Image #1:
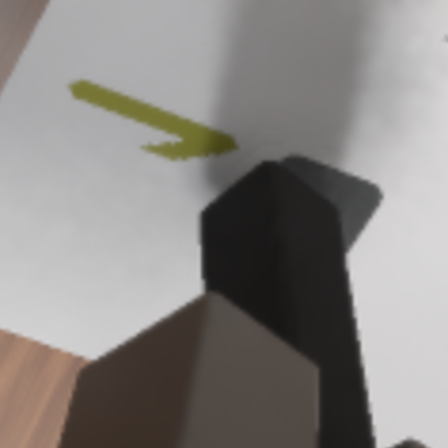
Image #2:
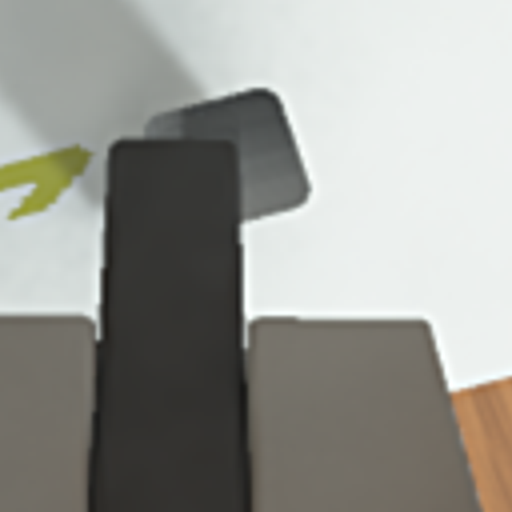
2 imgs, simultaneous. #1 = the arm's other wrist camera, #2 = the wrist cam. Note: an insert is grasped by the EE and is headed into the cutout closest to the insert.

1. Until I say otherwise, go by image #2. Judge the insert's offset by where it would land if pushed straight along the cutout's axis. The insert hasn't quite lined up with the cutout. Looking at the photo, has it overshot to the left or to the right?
It has overshot to the left.
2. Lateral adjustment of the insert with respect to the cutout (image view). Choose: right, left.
Right
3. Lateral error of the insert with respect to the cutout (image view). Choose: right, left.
Left
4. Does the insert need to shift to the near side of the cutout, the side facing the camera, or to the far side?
near
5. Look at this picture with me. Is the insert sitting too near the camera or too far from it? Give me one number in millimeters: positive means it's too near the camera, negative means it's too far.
-1.5 mm
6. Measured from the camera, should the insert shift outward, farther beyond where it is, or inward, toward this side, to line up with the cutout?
Inward
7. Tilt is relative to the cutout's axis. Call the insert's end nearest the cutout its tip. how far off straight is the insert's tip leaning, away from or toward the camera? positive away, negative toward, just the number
-2°
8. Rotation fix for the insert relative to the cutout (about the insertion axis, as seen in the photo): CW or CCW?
CCW
